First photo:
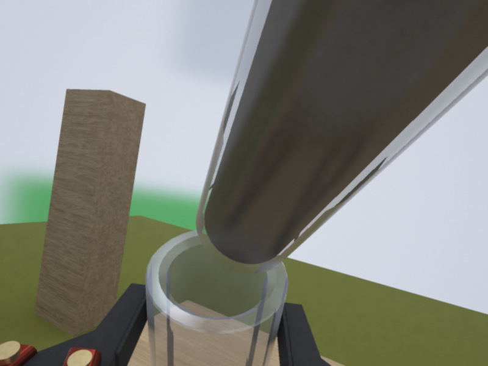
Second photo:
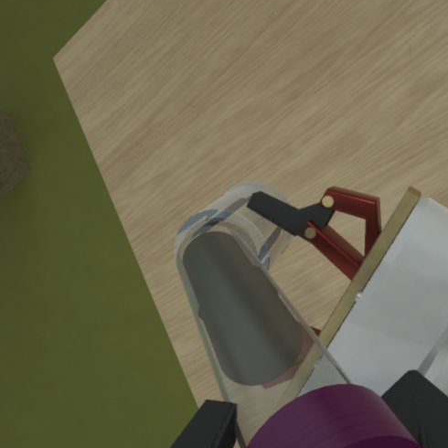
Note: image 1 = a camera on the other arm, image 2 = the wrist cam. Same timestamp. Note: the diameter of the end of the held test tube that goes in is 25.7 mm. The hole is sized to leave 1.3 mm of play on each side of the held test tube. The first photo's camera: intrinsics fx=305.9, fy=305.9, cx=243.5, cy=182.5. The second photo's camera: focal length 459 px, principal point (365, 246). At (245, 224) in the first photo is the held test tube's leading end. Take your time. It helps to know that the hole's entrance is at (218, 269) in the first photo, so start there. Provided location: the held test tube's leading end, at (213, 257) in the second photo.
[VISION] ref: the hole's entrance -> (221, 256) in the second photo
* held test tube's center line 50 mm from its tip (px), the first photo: (350, 52)
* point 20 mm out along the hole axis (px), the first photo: (224, 209)
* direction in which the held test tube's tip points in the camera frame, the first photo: [-0.25, 0.53, 0.81]
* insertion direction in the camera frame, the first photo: [-0.11, 0.88, 0.46]
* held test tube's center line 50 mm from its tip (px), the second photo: (248, 323)
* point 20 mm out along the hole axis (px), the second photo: (203, 274)
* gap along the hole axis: 16 mm
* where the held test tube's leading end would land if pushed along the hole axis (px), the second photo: (227, 244)
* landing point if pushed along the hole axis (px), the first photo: (239, 271)
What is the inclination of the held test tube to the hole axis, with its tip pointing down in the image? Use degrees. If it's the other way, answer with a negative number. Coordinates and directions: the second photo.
-4
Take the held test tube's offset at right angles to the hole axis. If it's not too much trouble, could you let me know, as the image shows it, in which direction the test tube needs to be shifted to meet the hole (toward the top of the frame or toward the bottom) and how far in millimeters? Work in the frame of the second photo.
Toward the bottom of the frame, 5 mm
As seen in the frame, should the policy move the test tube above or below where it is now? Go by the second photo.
Below
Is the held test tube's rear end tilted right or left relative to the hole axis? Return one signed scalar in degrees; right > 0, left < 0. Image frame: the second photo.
30
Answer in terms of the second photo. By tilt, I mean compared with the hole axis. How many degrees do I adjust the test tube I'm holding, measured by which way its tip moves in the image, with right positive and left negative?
30°
